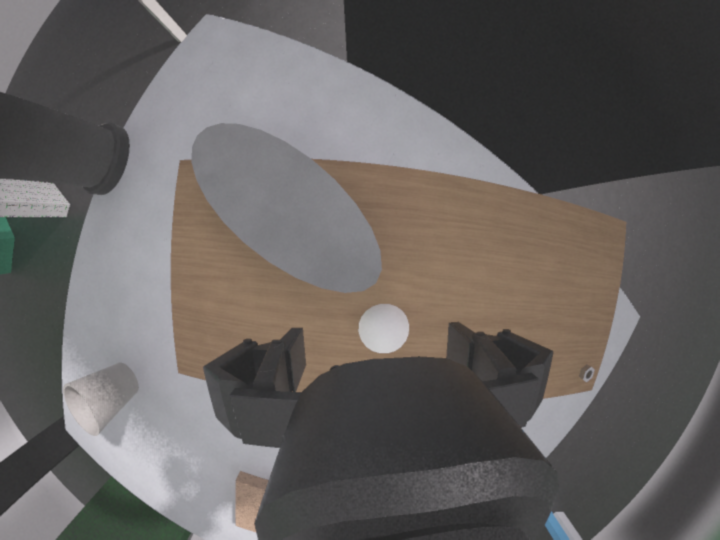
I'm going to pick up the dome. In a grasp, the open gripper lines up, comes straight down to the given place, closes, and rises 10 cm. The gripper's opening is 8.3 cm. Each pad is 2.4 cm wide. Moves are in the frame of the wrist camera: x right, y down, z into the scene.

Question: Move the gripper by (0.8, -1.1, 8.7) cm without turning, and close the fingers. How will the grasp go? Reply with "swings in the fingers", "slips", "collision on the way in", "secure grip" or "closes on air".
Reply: slips
